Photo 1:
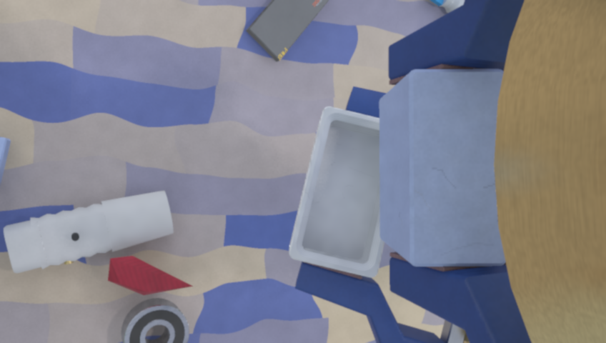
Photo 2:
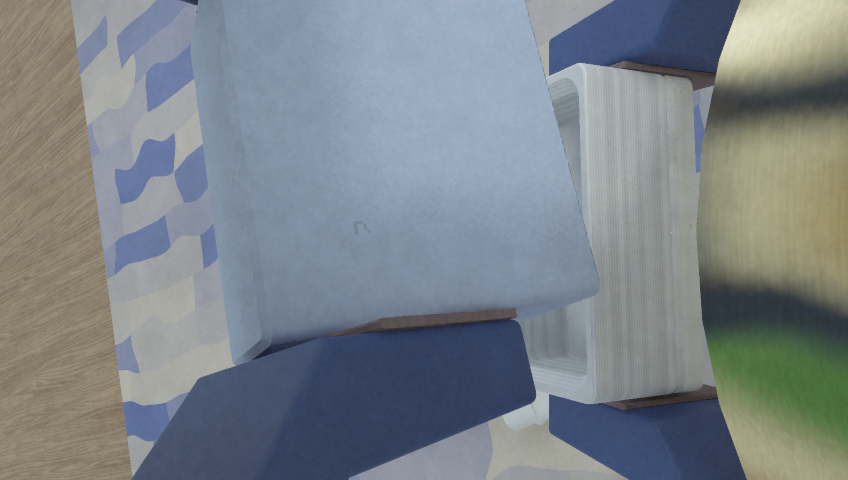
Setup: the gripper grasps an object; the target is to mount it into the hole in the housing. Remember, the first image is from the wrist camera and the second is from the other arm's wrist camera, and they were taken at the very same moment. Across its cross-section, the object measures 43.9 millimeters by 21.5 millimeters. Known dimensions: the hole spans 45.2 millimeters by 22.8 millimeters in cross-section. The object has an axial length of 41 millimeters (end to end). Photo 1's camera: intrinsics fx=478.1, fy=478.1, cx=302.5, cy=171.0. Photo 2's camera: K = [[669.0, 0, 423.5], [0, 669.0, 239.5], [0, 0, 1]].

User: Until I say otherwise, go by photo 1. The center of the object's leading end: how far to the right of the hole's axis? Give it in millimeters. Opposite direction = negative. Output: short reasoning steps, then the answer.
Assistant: Leading end at x=414, y=168, hole at x=350, y=190
Gap along the axis ≈ 13.1 mm
Pushed straight in, it lands at x=403, y=172
Its miss has a component of 54.1 px right
Scale that way ≈ 2.99 px/mm
Offset = 54.1 / 2.99 = 18.1 mm
So: +18.1

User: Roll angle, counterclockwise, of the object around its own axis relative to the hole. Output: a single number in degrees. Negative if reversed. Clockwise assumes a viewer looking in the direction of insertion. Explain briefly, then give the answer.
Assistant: Across its leading end, its midline runs from x=413, y=99 to x=414, y=237
Matched to the hole, that would run from x=430, y=101 to x=398, y=236
So it's rolled about 14° counterclockwise
So: +14

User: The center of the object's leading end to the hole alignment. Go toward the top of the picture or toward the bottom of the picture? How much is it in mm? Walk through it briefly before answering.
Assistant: Leading end at x=414, y=168, hole at x=350, y=190
Gap along the axis ≈ 13.1 mm
Pushed straight in, it lands at x=403, y=172
Its miss has a component of 18.5 px toward the top of the picture
Scale that way ≈ 3.0 px/mm
Offset = 18.5 / 3.0 = 6.2 mm
So: down, 6.2 mm

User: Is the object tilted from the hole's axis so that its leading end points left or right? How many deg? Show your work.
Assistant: Leading end at x=414, y=168
30 mm back along its center line: x=443, y=168
If it were straight, that would be at x=446, y=157
The difference has a component of 2.3 px left
At about 4.07 px/mm, that's 2.3 / 4.07 = 0.6 mm
Its back end leans asin(0.6 / 30) = 1° that way, so its leading end points right
So: right, 1 deg

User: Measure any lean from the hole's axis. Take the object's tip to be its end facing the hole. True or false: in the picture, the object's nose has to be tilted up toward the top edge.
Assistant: False

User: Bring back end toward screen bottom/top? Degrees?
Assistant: Toward screen top, 5°
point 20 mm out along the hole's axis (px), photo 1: x=358, y=187
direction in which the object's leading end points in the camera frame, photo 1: [-0.01, 0.00, 1.00]
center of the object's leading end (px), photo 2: x=518, y=157
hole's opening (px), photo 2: x=532, y=236
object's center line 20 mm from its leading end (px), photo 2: x=387, y=162
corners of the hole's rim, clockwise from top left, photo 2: x=494, y=119, x=570, y=88, x=579, y=379, x=500, y=362
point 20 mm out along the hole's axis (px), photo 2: x=426, y=235
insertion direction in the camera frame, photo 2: [0.90, 0.00, 0.43]
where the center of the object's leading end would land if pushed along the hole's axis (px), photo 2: x=592, y=162

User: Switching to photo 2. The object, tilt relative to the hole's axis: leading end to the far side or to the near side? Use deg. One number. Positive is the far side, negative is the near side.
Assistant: +1

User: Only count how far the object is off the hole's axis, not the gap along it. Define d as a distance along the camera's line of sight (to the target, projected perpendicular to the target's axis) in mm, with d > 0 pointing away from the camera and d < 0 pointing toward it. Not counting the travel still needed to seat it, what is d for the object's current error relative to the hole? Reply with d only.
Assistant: -14.8
